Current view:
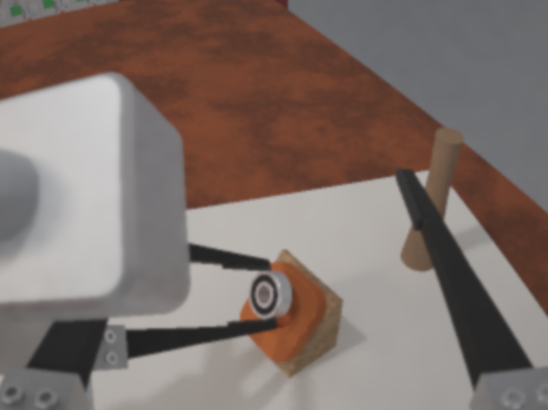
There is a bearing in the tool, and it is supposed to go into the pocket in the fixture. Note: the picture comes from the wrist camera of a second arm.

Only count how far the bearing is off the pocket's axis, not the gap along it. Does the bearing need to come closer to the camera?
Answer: No.

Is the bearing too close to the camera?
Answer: Yes.

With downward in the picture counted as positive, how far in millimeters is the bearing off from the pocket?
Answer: -5.4 mm

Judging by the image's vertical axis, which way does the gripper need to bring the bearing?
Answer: Down

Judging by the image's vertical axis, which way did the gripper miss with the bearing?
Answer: Up

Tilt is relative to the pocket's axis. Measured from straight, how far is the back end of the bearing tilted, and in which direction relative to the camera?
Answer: 9°, away from the camera

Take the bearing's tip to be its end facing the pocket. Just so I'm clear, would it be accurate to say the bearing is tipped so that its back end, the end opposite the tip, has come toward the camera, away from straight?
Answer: No

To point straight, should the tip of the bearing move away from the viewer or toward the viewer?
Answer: away
